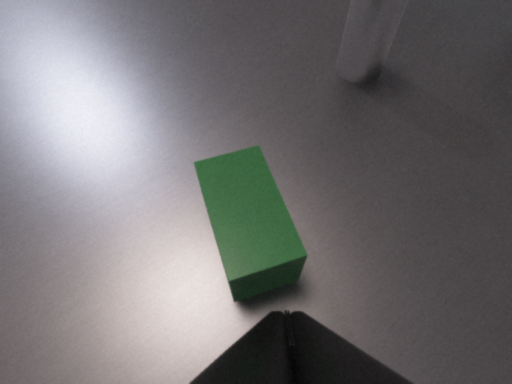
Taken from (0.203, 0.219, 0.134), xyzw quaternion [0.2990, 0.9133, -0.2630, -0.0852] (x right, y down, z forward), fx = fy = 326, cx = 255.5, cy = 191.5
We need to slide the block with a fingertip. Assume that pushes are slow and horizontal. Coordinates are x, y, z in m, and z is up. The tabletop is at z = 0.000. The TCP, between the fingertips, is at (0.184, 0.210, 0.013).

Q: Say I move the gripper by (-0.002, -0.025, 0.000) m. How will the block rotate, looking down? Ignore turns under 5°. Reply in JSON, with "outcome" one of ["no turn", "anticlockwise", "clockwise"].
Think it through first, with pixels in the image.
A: The push goes from (286, 331) to (249, 271).
In the image, it goes mostly up.
The center of mass is at (246, 221).
The push's line passes left of the center of mass.
Pushing up, left of the center of mass, turns it clockwise.
Answer: {"outcome": "clockwise"}

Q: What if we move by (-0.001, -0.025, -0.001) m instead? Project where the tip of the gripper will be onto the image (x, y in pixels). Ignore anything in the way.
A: (246, 273)
